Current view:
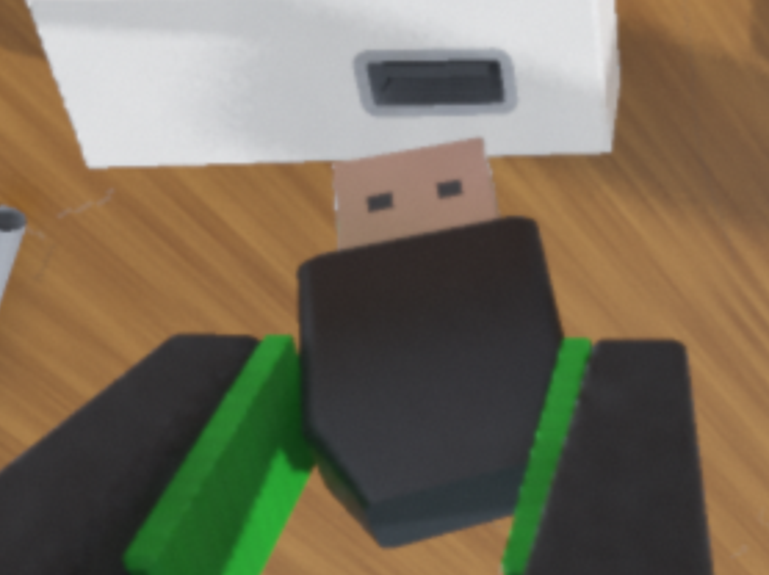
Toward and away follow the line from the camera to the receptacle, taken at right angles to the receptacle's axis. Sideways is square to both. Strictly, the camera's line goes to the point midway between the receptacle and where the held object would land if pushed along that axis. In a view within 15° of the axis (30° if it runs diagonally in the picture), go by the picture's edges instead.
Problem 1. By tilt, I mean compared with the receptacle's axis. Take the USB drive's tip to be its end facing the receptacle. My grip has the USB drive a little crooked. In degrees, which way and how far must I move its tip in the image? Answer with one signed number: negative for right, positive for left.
-19.3°

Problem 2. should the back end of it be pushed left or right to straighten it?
left

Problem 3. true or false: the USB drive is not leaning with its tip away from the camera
true

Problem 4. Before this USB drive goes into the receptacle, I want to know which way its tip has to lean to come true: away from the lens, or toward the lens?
Away from the lens

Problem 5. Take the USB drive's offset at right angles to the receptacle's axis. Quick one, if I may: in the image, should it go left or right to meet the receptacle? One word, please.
left

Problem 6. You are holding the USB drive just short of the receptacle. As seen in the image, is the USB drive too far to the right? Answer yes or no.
Yes
